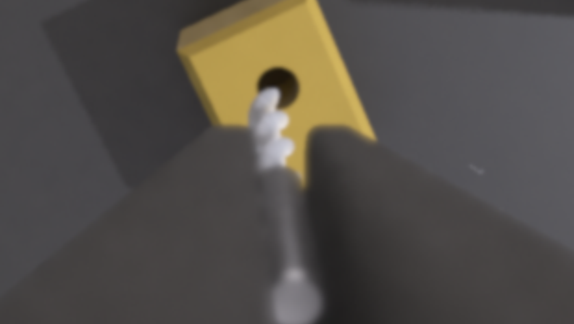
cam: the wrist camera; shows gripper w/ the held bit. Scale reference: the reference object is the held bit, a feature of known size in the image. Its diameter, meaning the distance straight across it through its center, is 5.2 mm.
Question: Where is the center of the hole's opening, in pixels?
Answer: (278, 88)

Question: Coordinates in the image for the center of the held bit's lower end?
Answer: (265, 104)

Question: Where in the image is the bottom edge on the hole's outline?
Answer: (277, 110)

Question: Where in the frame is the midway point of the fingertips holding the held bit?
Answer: (278, 203)

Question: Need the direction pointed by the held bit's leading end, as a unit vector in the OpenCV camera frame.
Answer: [-0.03, -0.38, 0.92]

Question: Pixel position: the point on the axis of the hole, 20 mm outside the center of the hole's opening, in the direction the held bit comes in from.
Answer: (284, 120)

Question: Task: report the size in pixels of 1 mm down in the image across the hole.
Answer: 6.7

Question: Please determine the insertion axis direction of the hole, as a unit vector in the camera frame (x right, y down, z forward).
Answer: [-0.03, -0.38, 0.92]

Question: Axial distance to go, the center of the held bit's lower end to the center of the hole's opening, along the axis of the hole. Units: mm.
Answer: Unclear from nearly end-on: roughly 3 to 21 mm. A look from the side would help.

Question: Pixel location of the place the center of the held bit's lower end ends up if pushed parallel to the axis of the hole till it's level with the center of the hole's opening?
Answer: (261, 79)

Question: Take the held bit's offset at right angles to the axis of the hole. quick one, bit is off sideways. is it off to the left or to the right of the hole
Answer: to the left

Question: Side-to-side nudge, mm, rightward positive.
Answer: 2.4 mm

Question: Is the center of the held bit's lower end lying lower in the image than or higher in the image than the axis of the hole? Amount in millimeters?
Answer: higher, 1.4 mm

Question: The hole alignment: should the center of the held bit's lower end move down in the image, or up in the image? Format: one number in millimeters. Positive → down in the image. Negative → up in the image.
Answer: 1.4

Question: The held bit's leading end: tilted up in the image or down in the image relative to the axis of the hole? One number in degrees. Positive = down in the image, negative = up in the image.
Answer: 0
